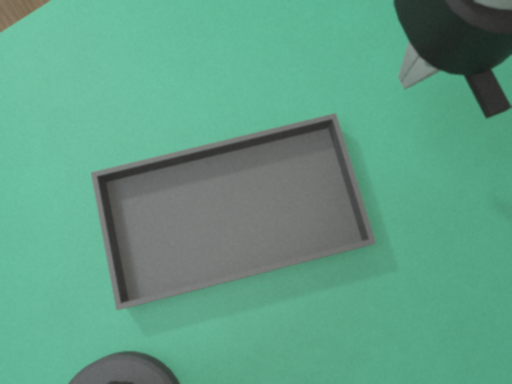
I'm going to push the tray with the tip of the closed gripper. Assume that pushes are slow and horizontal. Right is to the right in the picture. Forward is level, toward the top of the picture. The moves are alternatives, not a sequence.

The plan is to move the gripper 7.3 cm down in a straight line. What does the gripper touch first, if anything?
Nothing

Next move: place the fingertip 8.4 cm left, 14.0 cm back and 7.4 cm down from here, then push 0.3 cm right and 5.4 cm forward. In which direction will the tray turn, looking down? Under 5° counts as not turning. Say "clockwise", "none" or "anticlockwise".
anticlockwise

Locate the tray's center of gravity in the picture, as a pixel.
[232, 210]

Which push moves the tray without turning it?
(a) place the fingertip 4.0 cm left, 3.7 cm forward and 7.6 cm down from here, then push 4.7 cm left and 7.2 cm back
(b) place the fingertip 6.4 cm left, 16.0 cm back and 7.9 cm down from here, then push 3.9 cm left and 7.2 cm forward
(b)

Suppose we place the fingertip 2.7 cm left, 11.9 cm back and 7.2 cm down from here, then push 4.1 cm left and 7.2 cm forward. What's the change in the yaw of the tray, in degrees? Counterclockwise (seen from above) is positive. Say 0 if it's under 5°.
29

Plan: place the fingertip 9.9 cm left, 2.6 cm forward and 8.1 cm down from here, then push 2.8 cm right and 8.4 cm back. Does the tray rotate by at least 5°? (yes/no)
yes
